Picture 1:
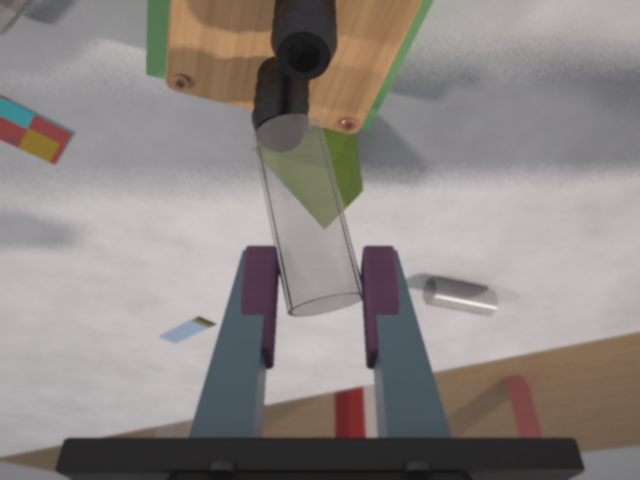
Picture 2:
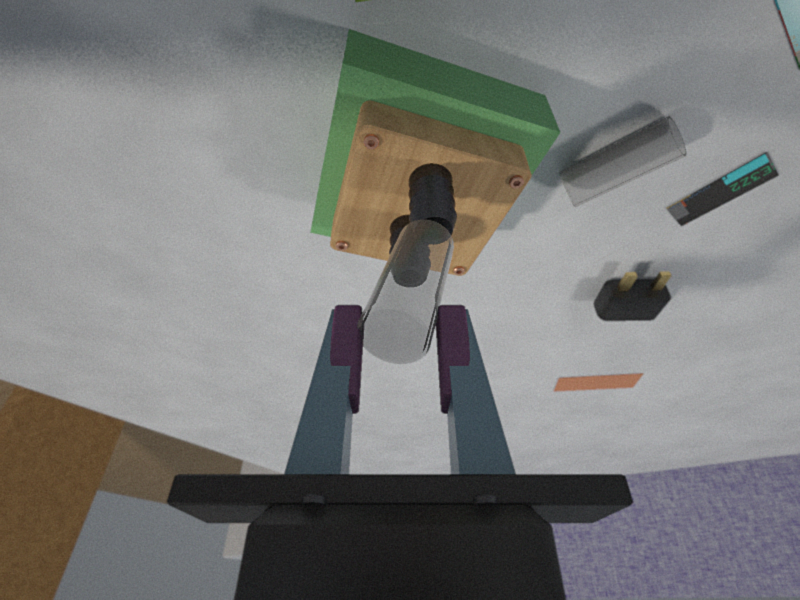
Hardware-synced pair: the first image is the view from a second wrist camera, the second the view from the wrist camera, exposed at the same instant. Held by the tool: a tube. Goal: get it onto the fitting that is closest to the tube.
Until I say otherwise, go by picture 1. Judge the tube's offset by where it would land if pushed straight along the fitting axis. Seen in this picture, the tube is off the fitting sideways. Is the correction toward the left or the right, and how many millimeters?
Toward the left, 2.5 mm
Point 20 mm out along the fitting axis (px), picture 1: (275, 183)
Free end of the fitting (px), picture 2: (433, 231)
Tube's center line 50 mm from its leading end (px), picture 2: (394, 332)
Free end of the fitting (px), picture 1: (279, 135)
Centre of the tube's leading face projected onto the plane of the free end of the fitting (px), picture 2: (425, 237)
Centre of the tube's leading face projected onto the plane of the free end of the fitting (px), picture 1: (288, 126)
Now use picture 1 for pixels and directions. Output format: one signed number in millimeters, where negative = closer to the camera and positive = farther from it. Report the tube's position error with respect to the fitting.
-3.6
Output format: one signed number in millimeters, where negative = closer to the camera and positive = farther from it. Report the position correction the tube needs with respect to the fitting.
3.6
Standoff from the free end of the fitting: 3.7 mm
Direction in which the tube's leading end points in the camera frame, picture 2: [0.22, -0.58, 0.79]
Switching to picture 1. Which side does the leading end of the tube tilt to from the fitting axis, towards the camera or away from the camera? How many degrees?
Towards, 15.5°
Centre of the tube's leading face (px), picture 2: (425, 245)
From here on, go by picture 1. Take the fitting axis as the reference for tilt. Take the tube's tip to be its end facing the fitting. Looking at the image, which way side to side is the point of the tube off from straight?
Left
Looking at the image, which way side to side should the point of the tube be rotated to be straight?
Right
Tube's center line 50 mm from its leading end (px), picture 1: (325, 299)
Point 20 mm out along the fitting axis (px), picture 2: (436, 273)
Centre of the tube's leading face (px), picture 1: (287, 134)
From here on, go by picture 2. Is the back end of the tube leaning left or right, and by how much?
Left, 10.8°
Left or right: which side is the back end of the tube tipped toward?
Left
